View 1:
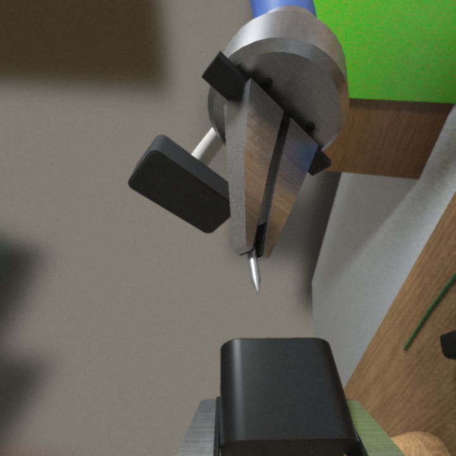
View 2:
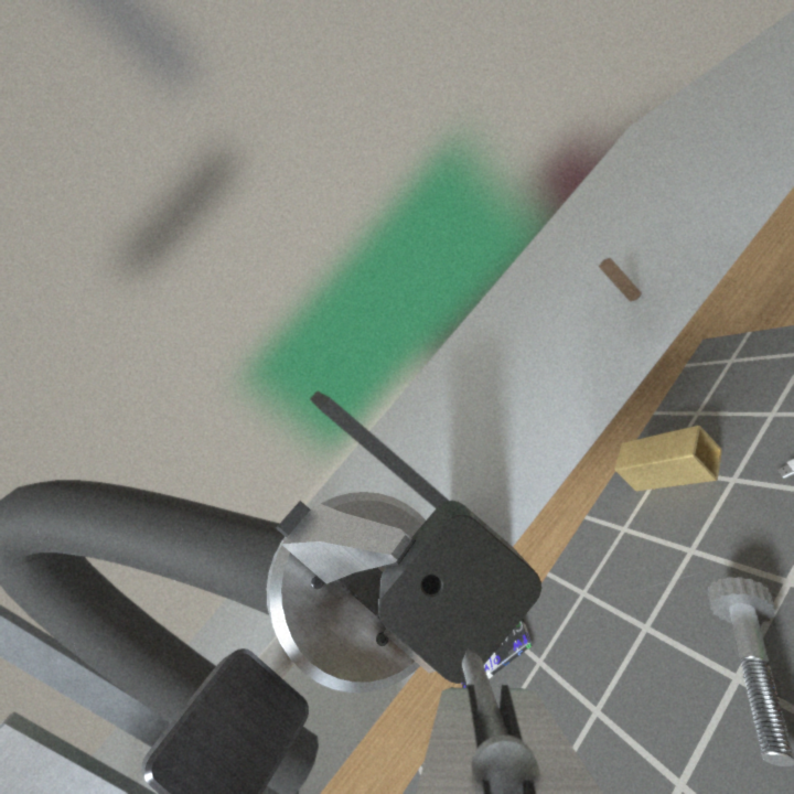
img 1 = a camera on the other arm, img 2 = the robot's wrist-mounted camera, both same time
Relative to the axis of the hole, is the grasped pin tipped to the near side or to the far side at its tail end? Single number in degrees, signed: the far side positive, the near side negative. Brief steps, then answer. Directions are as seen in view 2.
Tip at (468, 650)
30 mm back along its center line: (505, 774)
If it were straight, that would be at (509, 781)
The difference has a component of 7.8 px to the near side
At about 9.32 px/mm, that's 7.8 / 9.32 = 0.8 mm
Its tail end leans asin(0.8 / 30) = 2° that way, so its tip points to the far side
=> -2
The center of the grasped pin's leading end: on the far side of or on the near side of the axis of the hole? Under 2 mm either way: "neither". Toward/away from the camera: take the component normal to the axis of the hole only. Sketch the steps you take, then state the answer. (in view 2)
View 2: tip at (468, 650), hole at (432, 585)
View 1: tip at (257, 292), hole at (245, 363)
Let g be the gap along the axis, d the offset away from view 2's camera, and s the offset to the right in view 2
s ≈ 3.6 mm
In view 2 it looks 11.5 mm out along the axis: 0.33 g + 0.94 d - 0.04 s = 11.5
In view 1 it looks 20.8 mm out along the axis: 0.92 g + 0.19 d - 0.34 s = 20.8
Solving: g = 23.1 mm, d = 4.3 mm
=> Far side
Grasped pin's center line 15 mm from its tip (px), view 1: (252, 259)
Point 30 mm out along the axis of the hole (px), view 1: (240, 275)
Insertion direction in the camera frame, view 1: [0.02, 0.65, -0.76]
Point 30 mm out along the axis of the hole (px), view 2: (446, 651)
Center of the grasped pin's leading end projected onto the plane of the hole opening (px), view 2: (452, 599)
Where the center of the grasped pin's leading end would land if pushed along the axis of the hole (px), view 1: (266, 363)
